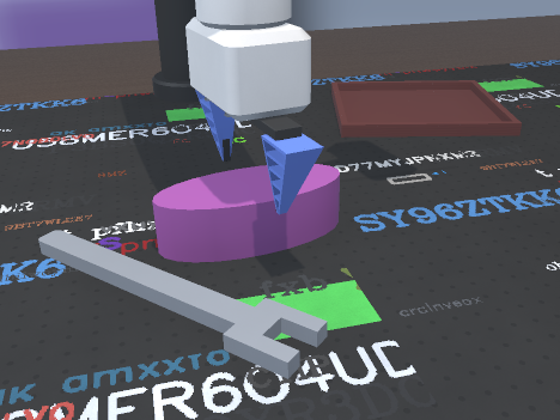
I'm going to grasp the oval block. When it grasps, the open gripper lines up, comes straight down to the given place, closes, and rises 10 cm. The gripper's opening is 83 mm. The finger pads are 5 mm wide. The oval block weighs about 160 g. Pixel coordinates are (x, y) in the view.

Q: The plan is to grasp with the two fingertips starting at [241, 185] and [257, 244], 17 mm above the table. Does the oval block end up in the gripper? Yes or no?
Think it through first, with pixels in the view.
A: Way in: clear.
The fingers overlap it by 18 mm from their tips.
Width at the pads: 54 mm
Once gripped, the pads press on it about 10° from head-on.
Weight: about 160 g
Center of mass: [251, 209], 2 mm horizontally from the middle of where it's gripped
The pads can hold that.
Answer: Yes
